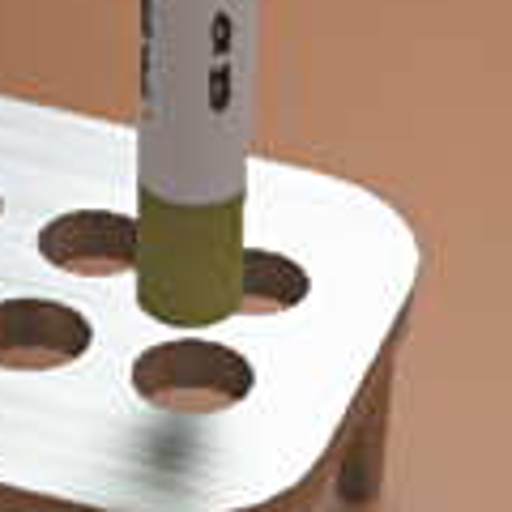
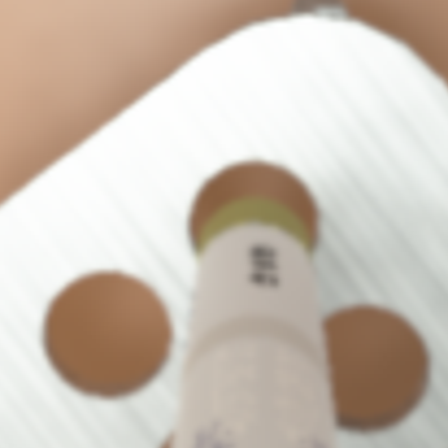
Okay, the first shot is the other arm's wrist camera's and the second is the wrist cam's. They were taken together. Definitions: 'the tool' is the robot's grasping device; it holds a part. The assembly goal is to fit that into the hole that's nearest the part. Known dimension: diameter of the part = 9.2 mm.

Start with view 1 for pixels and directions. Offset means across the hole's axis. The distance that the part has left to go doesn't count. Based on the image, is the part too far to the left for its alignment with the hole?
Yes
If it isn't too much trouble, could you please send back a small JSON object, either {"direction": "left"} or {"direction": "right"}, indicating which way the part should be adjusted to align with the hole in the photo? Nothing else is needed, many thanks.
{"direction": "right"}
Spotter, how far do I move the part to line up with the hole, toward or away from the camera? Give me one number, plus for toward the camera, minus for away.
+0.9 mm
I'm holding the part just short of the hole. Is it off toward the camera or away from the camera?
It's off away from the camera.
